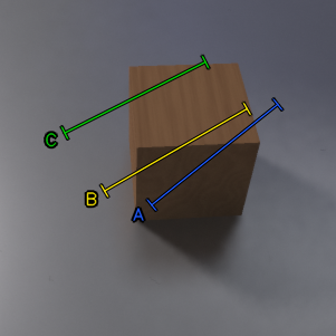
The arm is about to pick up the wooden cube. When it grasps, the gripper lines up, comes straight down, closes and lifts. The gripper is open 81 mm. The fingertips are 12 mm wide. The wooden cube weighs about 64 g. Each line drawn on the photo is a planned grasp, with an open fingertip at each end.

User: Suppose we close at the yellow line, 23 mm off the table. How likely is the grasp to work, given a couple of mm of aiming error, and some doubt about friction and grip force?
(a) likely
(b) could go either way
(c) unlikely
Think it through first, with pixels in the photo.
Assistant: Open fingertips: (104, 190) and (247, 108)
Way in: clear.
The fingers overlap it by 24 mm from their tips.
Width at the pads: 62 mm
Once gripped, the pads press on it about 20° from head-on.
Weight: about 64 g
Center of mass: (186, 142), 1 mm horizontally from the middle of where it's gripped
The pads can hold that.
Answer: a
